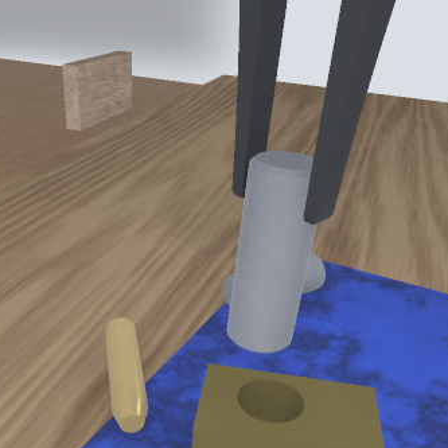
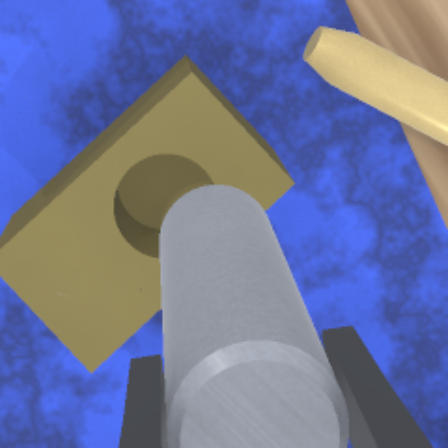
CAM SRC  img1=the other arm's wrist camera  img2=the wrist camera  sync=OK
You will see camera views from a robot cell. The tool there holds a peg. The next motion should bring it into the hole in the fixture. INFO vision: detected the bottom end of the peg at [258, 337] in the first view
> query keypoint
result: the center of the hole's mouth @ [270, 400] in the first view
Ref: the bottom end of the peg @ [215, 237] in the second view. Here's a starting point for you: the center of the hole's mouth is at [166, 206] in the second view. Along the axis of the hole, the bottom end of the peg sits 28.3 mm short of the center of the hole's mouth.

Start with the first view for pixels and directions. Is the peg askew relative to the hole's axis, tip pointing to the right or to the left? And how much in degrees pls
Left, 1°
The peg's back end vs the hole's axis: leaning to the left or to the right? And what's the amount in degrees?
Right, 1°
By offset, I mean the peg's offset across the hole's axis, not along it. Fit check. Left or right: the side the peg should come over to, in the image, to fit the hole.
Right
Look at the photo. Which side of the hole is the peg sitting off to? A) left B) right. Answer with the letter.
A
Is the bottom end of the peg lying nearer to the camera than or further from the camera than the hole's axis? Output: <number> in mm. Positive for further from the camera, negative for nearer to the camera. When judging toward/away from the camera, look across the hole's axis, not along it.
7
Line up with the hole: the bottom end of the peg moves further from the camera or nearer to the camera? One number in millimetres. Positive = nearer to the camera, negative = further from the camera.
7
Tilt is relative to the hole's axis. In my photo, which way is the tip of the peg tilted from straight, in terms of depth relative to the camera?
Toward the camera
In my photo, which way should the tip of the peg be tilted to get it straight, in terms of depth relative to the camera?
Away from the camera
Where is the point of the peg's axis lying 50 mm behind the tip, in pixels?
[277, 228]
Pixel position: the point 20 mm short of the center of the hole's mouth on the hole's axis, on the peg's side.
[277, 365]
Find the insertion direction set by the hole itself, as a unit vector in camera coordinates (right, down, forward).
[-0.06, 0.81, 0.58]
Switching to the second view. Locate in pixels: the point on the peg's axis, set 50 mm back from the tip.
[239, 345]
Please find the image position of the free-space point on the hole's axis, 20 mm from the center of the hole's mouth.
[167, 231]
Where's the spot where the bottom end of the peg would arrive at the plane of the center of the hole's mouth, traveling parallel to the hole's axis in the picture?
[207, 201]
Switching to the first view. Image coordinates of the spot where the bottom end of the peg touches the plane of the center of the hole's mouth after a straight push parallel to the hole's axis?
[250, 387]
